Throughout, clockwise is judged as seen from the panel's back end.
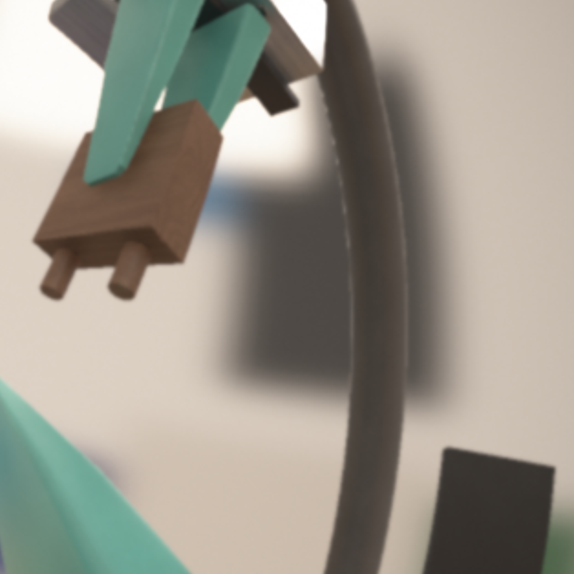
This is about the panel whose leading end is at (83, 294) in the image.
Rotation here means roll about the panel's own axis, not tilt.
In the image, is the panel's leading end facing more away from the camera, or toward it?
Toward

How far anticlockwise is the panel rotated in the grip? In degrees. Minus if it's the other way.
7
